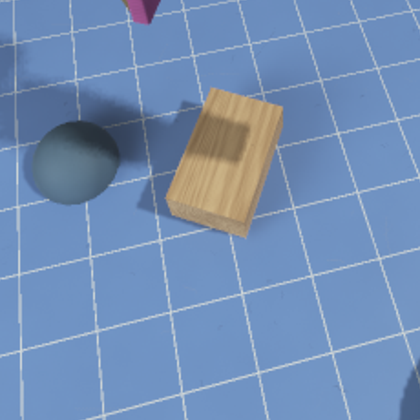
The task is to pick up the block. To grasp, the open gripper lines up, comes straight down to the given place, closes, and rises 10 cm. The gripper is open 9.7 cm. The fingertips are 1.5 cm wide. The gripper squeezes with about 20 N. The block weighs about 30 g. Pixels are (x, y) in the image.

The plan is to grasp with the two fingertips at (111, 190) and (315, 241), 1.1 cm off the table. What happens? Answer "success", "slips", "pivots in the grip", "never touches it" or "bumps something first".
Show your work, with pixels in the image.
Way in: clear.
The fingers overlap it by 1.2 cm from their tips.
Width at the pads: 3.6 cm
Once gripped, the pads press on it head-on.
Weight: about 30 g
Center of mass: (228, 160), 2.6 cm horizontally from the middle of where it's gripped
The pads can hold that.
Answer: success
